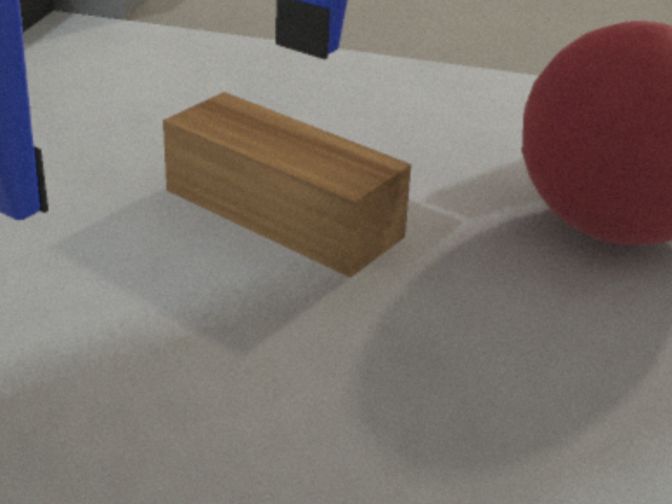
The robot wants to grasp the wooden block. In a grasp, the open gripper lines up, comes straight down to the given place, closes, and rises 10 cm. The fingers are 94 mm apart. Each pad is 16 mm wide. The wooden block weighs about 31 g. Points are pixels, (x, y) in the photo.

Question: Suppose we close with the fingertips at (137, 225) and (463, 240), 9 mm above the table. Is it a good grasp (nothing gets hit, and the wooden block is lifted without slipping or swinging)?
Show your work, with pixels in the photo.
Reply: Way in: clear.
The fingers overlap it by 17 mm from their tips.
They meet a corner or a slope.
That's too steep for friction to hold.
Answer: No
